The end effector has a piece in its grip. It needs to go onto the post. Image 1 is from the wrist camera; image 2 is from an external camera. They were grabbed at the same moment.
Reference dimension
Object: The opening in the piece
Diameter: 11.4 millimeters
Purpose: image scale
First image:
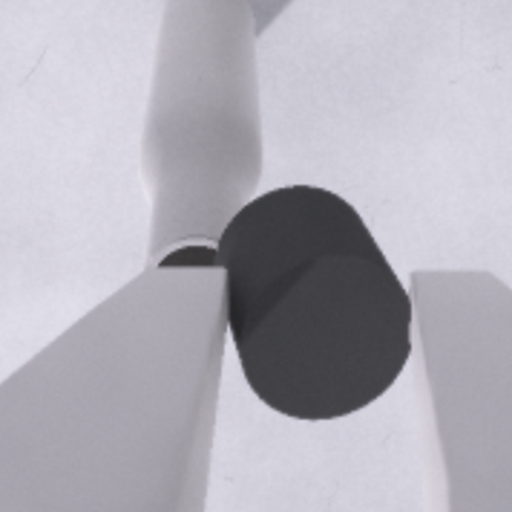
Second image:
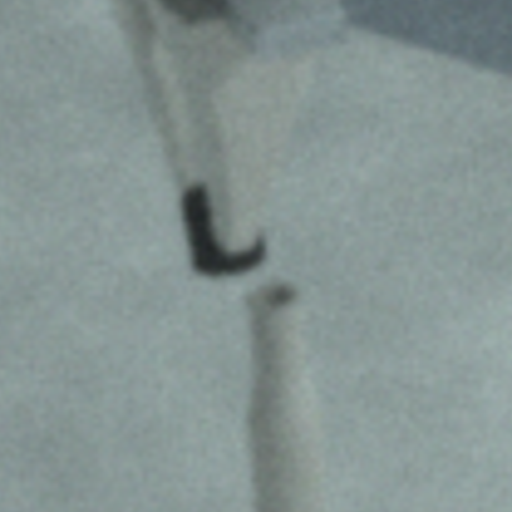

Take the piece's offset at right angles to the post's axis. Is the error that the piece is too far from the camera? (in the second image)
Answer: Yes

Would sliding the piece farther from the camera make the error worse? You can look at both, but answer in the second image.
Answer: Yes

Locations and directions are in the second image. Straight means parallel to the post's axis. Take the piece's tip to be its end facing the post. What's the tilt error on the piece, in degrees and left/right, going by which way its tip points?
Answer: 5° right

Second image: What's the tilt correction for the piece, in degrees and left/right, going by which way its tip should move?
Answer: 5° left

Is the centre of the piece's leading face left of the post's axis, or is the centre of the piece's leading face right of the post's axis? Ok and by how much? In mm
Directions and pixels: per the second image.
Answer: 8 mm left

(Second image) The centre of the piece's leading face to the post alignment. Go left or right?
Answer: right

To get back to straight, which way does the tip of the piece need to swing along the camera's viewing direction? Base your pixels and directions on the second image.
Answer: Away from the camera
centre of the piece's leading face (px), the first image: (292, 258)
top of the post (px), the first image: (195, 285)
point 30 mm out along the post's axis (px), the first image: (186, 500)
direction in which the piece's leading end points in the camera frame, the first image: [-0.25, -0.22, 0.94]
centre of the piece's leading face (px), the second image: (230, 262)
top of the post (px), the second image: (273, 296)
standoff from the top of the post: 4 mm
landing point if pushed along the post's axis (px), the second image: (231, 282)
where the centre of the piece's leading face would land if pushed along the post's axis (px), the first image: (290, 236)
